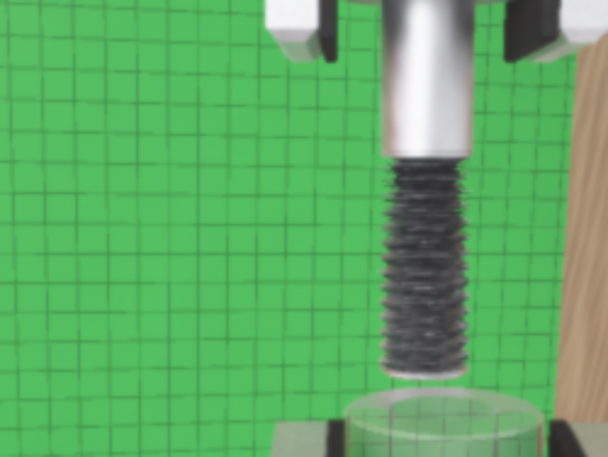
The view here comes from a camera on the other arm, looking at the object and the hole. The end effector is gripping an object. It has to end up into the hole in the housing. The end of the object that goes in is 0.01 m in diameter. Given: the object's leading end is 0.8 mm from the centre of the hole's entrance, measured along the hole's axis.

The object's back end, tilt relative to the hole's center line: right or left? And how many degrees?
0°
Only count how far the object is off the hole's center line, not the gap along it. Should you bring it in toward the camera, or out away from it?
In toward the camera
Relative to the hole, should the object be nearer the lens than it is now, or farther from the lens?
Nearer
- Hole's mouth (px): (443, 408)
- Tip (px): (423, 371)
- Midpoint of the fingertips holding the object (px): (428, 53)
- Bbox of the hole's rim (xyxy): [389, 396, 497, 423]
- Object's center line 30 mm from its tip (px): (427, 90)
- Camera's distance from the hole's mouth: 9.8 cm
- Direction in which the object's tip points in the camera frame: [0.00, 0.99, 0.14]
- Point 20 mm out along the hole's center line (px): (446, 199)
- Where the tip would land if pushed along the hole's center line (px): (423, 378)
